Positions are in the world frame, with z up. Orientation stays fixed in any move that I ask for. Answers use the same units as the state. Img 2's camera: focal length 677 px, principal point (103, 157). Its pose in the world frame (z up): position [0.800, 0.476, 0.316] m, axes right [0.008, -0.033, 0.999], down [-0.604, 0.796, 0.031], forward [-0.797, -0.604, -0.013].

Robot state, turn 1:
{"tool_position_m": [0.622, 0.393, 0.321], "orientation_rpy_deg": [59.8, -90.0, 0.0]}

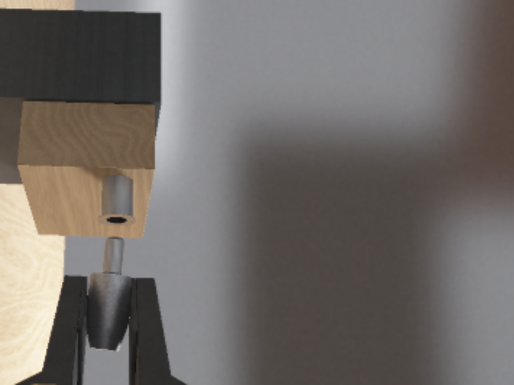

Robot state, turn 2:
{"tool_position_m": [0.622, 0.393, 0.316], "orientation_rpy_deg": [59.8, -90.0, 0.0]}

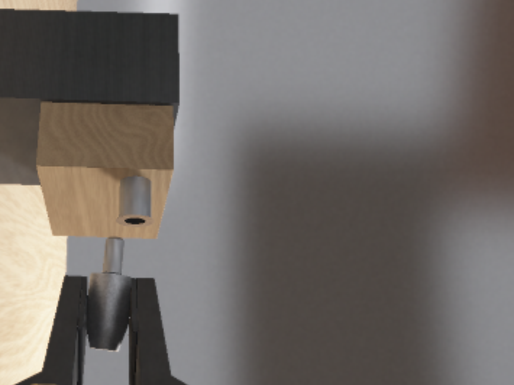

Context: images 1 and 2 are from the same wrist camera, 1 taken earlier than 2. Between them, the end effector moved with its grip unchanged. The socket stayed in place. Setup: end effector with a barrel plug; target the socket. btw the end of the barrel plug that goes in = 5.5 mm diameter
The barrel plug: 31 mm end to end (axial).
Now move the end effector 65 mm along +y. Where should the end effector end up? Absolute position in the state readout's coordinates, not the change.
[0.622, 0.458, 0.316]
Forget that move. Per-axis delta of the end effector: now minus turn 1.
[0.000, 0.000, -0.005]
